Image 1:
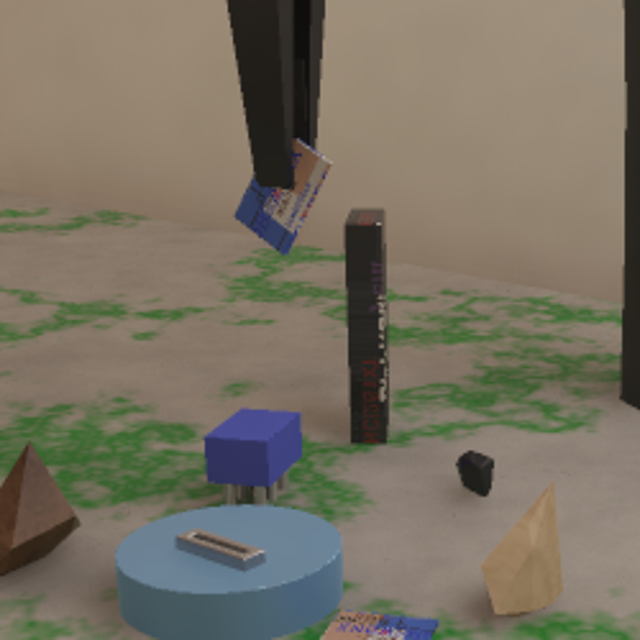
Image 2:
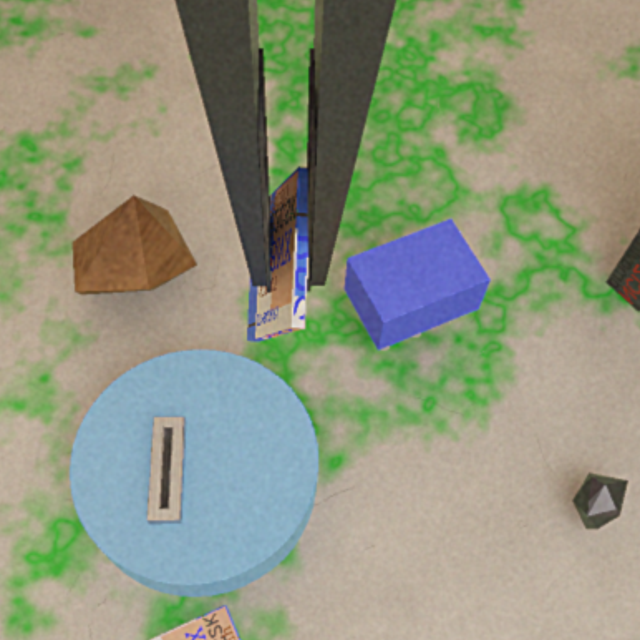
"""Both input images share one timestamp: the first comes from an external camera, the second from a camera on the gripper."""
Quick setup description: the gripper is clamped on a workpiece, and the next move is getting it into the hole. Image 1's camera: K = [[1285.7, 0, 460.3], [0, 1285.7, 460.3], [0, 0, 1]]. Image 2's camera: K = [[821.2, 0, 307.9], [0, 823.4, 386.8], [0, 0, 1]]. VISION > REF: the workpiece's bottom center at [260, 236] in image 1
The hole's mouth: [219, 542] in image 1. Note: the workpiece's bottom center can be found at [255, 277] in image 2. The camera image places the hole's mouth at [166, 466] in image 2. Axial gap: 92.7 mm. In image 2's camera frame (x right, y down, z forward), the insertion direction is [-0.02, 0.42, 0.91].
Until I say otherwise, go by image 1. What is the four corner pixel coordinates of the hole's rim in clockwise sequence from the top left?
[190, 535], [195, 532], [249, 550], [243, 553]

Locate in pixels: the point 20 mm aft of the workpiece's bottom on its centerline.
[287, 178]

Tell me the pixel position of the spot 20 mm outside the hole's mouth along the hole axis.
[215, 483]

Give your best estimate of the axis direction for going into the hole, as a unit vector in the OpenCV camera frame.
[0.00, 0.94, 0.33]

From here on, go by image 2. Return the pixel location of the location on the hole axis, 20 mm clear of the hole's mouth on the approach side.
[155, 441]

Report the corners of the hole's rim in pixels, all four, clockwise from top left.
[164, 426], [172, 426], [168, 507], [159, 507]

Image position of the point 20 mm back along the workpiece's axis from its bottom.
[281, 259]

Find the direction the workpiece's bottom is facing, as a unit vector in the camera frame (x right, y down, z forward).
[-0.28, 0.01, 0.96]

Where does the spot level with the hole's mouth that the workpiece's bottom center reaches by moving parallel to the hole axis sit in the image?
[268, 451]

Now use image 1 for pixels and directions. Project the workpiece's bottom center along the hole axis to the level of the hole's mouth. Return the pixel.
[275, 512]

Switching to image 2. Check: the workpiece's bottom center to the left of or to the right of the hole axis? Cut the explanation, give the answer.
right

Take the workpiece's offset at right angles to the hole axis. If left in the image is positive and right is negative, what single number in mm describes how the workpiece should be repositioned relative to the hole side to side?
+29 mm

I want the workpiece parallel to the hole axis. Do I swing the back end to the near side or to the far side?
far side

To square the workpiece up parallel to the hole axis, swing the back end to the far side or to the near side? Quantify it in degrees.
far side, 27.1°
